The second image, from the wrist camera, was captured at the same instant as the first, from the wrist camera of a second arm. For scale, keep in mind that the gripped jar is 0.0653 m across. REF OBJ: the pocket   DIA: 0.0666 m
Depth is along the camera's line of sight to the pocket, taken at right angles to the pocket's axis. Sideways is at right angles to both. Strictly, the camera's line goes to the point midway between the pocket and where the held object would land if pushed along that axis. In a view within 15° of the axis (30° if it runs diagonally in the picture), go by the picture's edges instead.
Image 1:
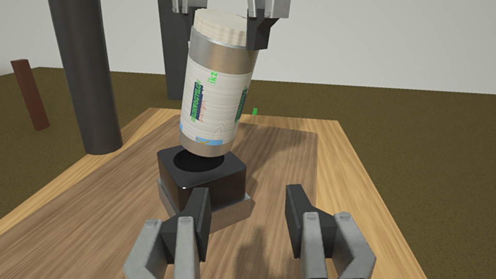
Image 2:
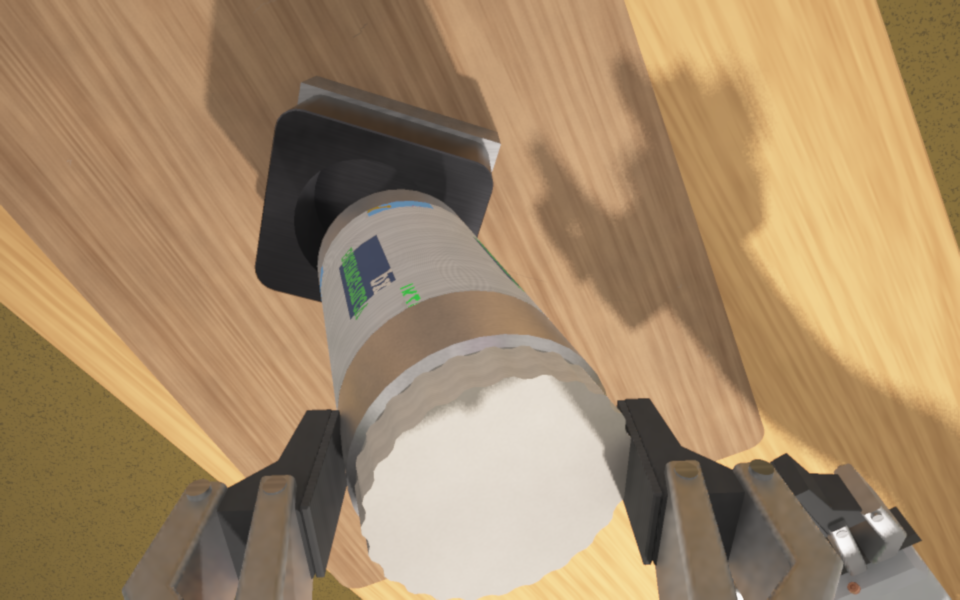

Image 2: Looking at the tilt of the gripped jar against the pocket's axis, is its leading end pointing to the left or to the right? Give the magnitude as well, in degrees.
left, 14.2 degrees

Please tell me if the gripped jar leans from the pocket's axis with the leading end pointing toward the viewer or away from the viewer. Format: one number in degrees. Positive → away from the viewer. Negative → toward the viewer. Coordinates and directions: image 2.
6.9

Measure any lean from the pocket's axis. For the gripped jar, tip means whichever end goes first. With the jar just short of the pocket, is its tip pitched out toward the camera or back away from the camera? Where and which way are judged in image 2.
Back away from the camera
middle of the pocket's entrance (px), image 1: (199, 158)
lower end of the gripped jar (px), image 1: (205, 139)
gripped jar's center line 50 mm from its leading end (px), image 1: (213, 104)
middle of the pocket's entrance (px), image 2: (365, 229)
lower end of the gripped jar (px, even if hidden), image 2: (397, 264)
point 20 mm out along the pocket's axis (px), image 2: (358, 245)
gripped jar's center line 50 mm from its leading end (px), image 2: (421, 316)
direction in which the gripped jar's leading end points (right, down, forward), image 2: [-0.29, -0.42, 0.86]
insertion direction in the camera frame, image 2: [-0.02, -0.45, 0.89]
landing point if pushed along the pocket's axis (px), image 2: (405, 235)
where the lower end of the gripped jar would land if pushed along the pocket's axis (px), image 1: (206, 164)
